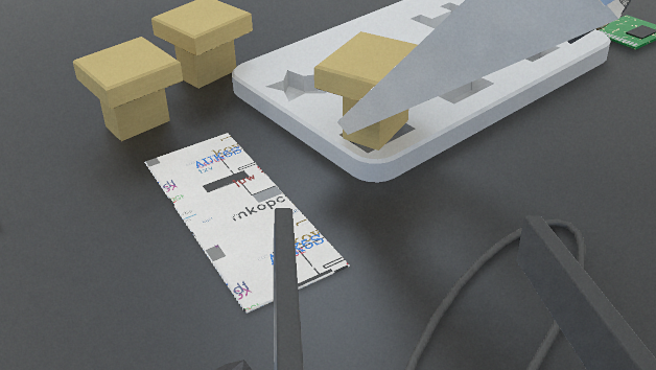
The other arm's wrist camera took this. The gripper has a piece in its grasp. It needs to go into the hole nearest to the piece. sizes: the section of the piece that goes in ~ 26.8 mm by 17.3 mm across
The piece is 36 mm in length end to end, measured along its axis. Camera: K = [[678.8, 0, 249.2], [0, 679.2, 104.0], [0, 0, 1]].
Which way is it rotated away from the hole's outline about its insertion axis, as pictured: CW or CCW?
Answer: CCW
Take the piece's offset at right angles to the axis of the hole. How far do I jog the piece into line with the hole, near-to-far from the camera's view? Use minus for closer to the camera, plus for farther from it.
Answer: -2 mm
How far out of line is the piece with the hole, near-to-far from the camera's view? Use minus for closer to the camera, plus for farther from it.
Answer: +2 mm
